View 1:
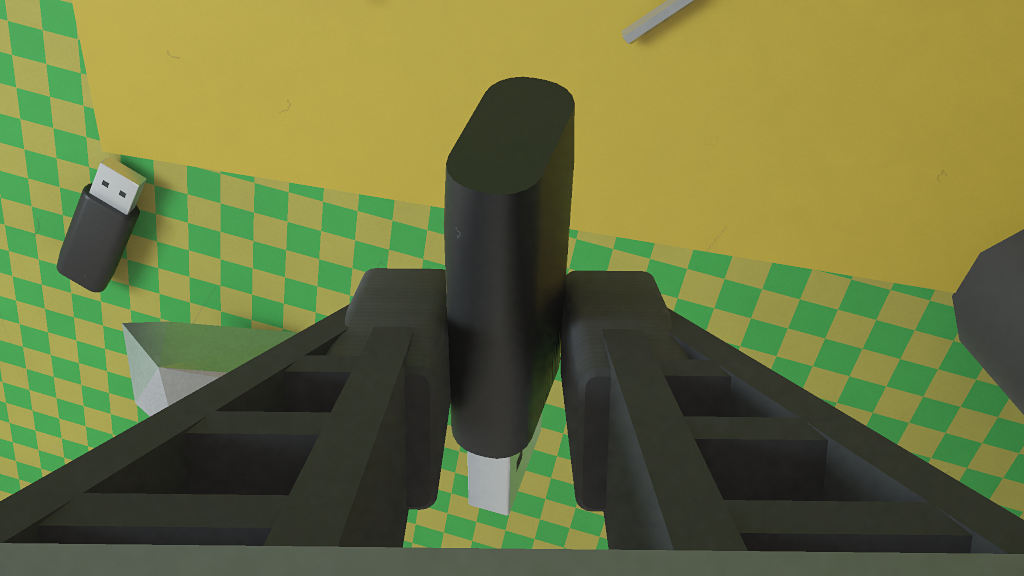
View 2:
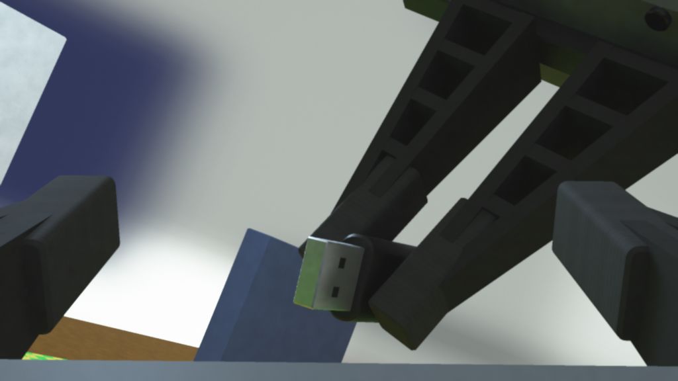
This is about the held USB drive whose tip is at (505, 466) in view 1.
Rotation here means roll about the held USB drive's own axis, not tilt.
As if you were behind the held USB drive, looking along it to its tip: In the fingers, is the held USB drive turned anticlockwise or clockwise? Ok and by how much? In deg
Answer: Clockwise, 17.4 degrees
